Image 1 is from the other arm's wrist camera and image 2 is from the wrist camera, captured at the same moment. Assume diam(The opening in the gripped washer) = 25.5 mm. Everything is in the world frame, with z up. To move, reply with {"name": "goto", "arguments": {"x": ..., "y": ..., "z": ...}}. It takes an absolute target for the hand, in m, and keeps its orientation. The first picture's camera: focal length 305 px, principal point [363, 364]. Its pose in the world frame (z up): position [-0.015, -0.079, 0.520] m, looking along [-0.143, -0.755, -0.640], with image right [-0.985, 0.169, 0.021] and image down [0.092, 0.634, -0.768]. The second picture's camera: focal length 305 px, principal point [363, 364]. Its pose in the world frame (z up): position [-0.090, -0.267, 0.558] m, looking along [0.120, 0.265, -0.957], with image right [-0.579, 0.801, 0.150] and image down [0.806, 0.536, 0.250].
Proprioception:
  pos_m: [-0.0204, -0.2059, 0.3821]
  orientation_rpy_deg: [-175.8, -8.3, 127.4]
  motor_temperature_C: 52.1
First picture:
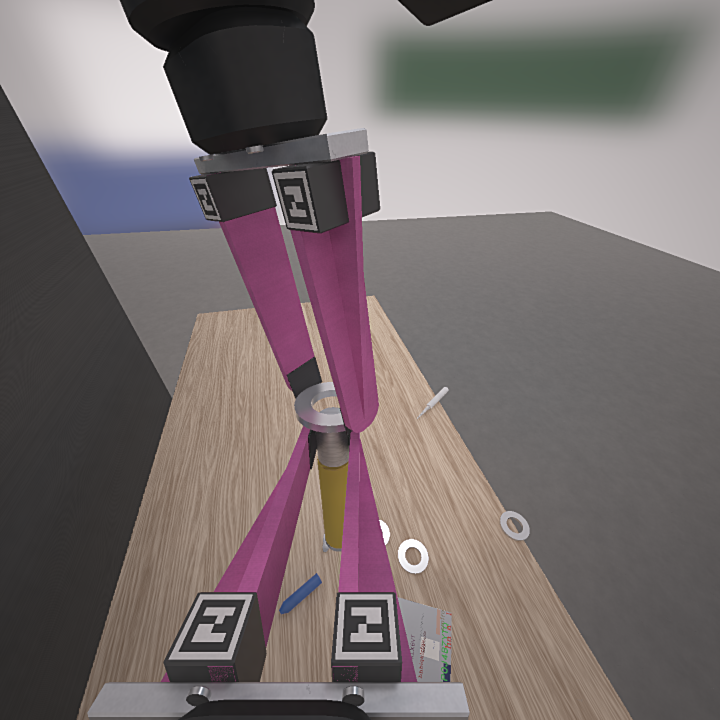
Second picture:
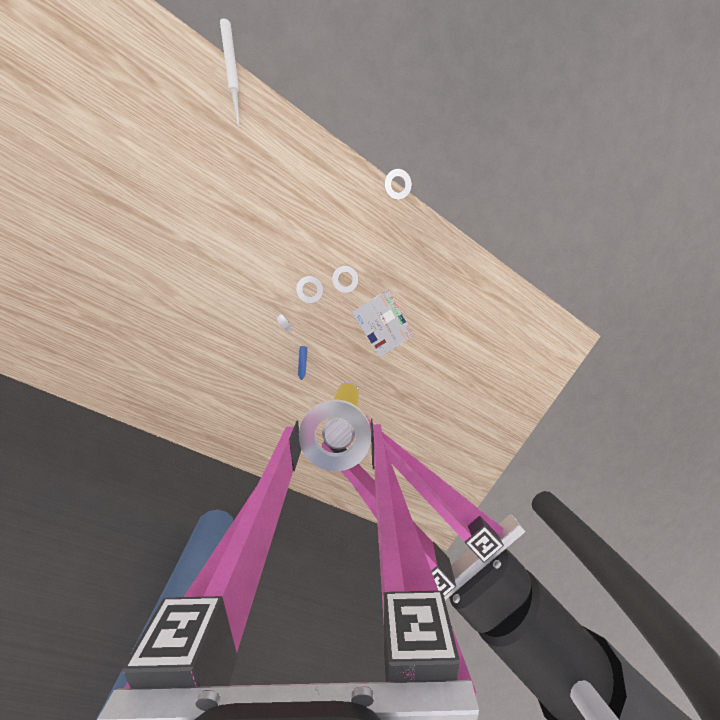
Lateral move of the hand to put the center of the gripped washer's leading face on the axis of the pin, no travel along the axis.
{"name": "goto", "arguments": {"x": -0.0195, "y": -0.2037, "z": 0.3825}}
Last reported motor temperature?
52.1 C
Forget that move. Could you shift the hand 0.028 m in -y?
{"name": "goto", "arguments": {"x": -0.0204, "y": -0.2339, "z": 0.3821}}
